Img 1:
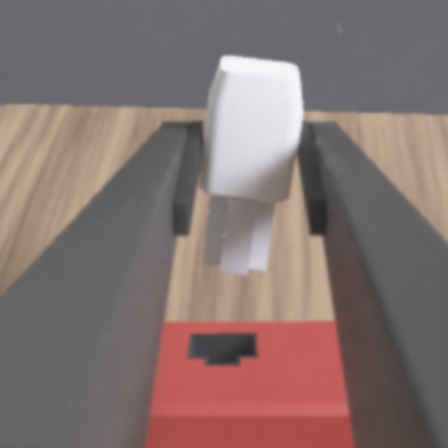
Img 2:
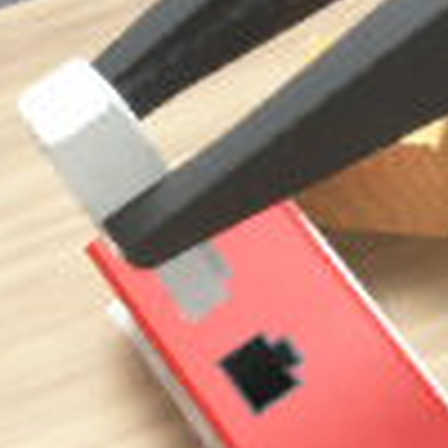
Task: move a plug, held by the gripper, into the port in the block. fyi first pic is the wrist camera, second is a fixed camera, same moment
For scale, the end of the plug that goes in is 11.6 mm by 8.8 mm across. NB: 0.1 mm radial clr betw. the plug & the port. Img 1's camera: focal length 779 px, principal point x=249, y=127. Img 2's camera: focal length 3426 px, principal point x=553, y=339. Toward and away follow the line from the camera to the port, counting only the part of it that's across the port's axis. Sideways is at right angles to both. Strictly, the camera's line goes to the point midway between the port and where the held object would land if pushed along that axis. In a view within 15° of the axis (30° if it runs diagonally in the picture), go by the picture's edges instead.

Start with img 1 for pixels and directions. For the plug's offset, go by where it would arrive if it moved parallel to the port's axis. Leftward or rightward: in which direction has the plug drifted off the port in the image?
Rightward

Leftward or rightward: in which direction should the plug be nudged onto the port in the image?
Leftward

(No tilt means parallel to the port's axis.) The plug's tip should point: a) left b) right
b
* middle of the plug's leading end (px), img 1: x=234, y=259
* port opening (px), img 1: x=223, y=345
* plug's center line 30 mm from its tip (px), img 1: x=254, y=107
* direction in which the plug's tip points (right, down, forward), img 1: [-0.12, 0.94, 0.33]
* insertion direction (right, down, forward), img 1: [0.00, 0.94, 0.34]
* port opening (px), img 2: x=258, y=373
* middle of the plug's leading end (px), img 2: x=194, y=290
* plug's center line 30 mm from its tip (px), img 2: x=90, y=139
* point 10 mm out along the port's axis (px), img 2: x=230, y=331
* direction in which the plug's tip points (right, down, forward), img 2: [0.38, 0.64, 0.67]
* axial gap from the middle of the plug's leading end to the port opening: 18.2 mm
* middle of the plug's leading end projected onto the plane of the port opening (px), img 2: x=246, y=367
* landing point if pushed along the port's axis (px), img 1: x=234, y=342

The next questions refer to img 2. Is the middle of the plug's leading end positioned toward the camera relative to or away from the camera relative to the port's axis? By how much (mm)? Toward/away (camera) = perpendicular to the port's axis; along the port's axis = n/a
away, 2.2 mm

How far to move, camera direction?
2.2 mm toward the camera.
